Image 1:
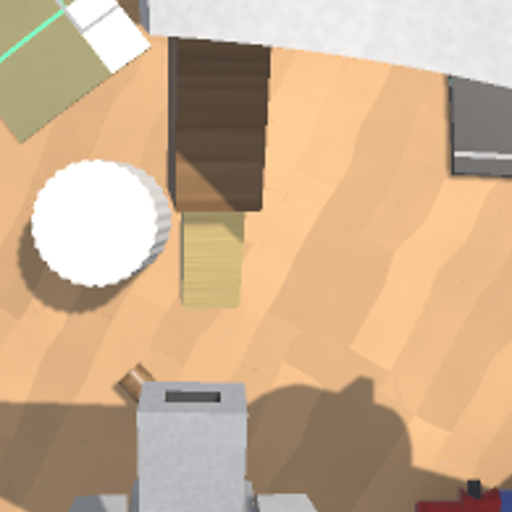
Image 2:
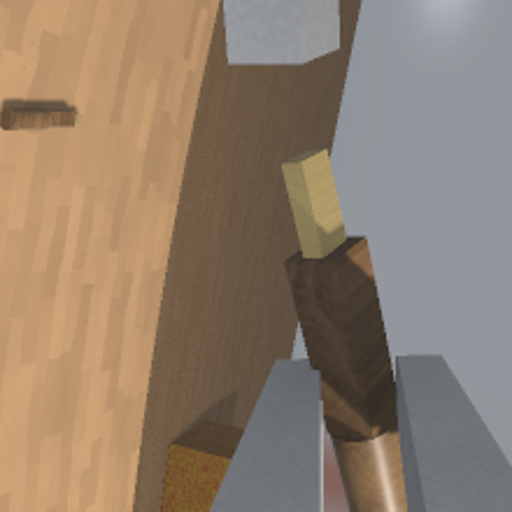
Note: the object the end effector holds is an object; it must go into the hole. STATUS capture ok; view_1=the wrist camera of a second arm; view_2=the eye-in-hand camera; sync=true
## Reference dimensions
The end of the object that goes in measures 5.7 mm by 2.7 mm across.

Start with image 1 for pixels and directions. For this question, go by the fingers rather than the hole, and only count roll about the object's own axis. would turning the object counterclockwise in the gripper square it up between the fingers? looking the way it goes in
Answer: no

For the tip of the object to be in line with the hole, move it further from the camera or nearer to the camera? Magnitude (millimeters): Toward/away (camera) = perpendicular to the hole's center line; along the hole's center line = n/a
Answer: Further, 2.2 mm

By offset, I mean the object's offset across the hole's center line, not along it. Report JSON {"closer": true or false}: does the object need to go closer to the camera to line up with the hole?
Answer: {"closer": false}

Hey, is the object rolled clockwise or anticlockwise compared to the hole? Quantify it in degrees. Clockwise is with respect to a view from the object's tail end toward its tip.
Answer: Anticlockwise, 9 degrees

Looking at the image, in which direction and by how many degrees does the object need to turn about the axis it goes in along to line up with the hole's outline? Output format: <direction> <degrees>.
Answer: clockwise 9

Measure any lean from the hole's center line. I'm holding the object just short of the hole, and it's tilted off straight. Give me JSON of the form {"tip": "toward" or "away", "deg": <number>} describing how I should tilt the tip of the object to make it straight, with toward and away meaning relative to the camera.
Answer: {"tip": "toward", "deg": 11}

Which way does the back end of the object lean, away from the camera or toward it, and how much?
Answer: Toward the camera, 11 degrees.

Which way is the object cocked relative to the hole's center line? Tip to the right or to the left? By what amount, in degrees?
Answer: Left, 1 degree

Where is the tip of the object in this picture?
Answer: (209, 302)

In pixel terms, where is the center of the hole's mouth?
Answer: (193, 396)

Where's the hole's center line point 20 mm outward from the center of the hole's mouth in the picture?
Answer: (193, 215)

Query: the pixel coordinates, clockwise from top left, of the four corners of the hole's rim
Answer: (166, 390), (220, 391), (220, 402), (164, 401)

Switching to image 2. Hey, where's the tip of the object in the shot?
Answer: (304, 156)

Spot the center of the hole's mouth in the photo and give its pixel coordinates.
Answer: (286, 55)

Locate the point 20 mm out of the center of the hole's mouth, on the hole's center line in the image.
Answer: (295, 219)

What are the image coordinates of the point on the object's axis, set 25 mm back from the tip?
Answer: (348, 350)

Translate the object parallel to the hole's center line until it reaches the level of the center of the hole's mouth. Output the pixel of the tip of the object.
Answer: (299, 57)

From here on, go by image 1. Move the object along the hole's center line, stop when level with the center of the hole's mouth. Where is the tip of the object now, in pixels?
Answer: (207, 405)

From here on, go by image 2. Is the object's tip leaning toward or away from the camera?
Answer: It's leaning away from the camera.

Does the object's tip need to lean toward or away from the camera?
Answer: It needs to lean toward the camera.
